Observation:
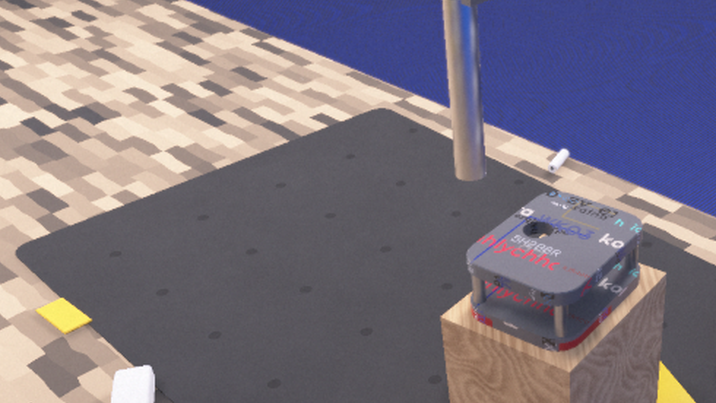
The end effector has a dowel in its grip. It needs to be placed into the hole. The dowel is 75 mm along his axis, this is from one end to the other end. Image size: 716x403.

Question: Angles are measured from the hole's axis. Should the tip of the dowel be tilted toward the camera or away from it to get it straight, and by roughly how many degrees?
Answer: Away from the camera, 4.0°
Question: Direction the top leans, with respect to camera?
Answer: Away from the camera.
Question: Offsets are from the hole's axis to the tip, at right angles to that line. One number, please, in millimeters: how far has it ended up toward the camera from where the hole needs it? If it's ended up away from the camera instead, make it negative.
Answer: +3.6 mm
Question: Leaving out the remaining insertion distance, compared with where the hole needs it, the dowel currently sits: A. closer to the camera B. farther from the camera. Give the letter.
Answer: A
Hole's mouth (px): (538,229)
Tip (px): (470,174)
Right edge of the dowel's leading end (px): (486,173)
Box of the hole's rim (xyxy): [522, 221, 553, 238]
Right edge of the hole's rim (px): (553,229)
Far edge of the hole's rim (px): (537,221)
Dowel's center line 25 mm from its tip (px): (466,107)
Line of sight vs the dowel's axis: 65.0 deg
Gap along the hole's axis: 27.1 mm
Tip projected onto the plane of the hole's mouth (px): (475,237)
